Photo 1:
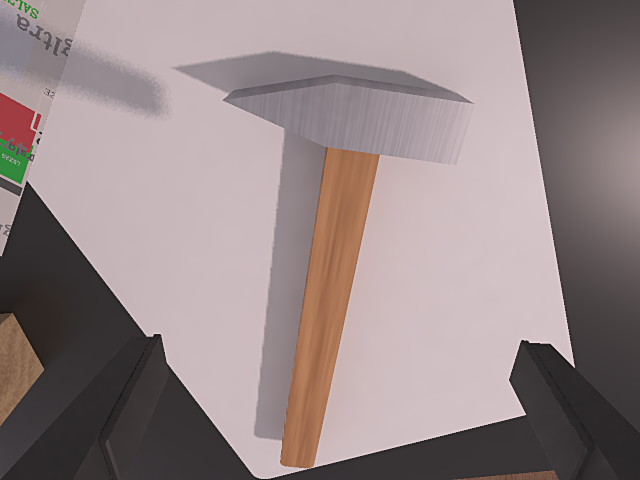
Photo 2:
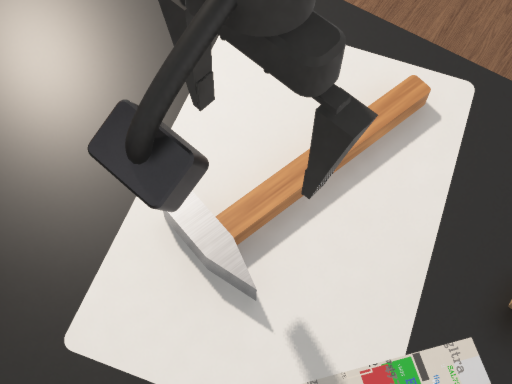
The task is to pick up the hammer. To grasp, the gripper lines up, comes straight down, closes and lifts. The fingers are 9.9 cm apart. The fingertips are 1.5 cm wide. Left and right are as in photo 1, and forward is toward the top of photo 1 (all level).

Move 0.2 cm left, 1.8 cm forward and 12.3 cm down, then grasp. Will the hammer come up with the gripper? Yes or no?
No

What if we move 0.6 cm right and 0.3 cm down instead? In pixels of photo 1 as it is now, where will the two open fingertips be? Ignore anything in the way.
(190, 346) and (531, 352)

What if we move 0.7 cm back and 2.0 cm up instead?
(144, 432) and (539, 439)

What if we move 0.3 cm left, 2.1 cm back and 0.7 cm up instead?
(158, 425) and (495, 430)
